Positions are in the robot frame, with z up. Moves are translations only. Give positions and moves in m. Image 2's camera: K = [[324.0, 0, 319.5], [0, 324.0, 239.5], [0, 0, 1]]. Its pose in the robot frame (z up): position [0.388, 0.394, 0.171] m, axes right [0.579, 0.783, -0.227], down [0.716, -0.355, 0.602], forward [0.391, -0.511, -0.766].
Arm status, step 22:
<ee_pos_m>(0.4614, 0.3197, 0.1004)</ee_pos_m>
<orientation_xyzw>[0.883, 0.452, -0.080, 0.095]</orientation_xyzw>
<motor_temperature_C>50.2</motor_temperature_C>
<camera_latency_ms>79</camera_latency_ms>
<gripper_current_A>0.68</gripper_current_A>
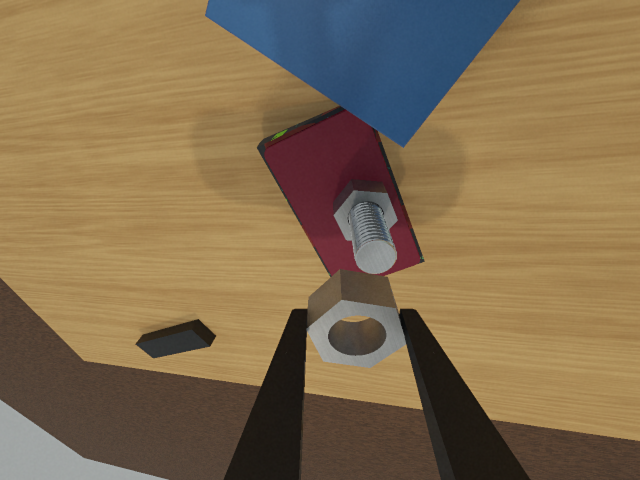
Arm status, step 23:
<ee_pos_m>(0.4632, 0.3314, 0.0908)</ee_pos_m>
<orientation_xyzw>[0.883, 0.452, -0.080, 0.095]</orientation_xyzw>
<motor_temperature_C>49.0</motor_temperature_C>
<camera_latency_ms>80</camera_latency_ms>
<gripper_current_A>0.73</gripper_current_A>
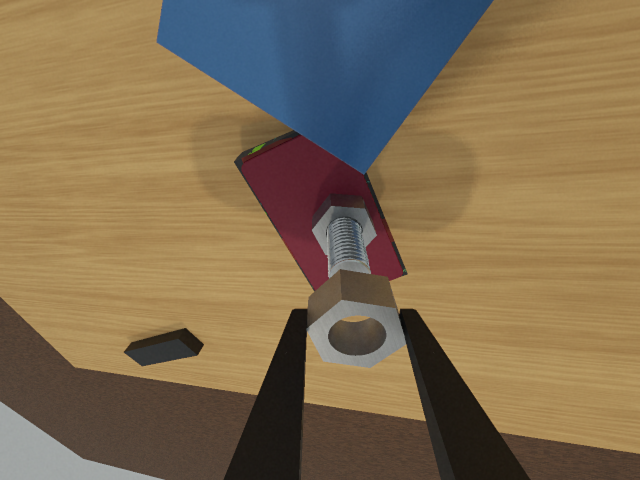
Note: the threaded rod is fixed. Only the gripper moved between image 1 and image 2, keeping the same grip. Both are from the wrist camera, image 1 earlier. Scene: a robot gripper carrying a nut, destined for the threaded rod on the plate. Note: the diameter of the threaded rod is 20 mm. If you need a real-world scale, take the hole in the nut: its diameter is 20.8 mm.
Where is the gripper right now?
(0.4632, 0.3314, 0.0908)
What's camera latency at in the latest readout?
80 ms
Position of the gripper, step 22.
(0.4614, 0.3197, 0.1004)
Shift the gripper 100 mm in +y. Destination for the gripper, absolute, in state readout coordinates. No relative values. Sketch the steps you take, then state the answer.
Now at (0.4632, 0.3314, 0.0908)
Move by (0.0000, 0.1000, 0.0000)
x: 0.4632 + 0.0000 = 0.4632
y: 0.3314 + 0.1000 = 0.4314
z: 0.0908 + 0.0000 = 0.0908
Answer: (0.4632, 0.4314, 0.0908)
